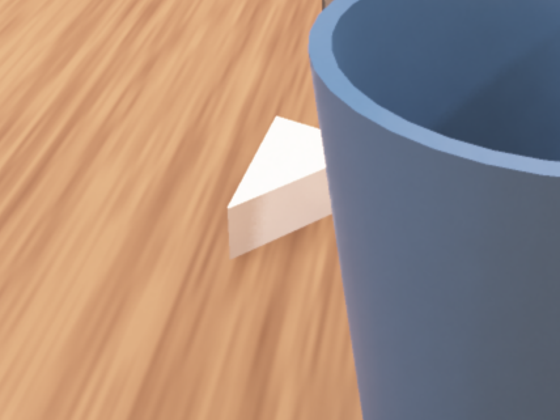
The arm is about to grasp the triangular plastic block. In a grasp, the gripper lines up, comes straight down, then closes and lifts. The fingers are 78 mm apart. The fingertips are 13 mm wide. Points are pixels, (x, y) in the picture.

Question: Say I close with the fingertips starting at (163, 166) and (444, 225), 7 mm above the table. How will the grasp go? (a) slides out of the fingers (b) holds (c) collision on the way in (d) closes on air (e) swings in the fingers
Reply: b
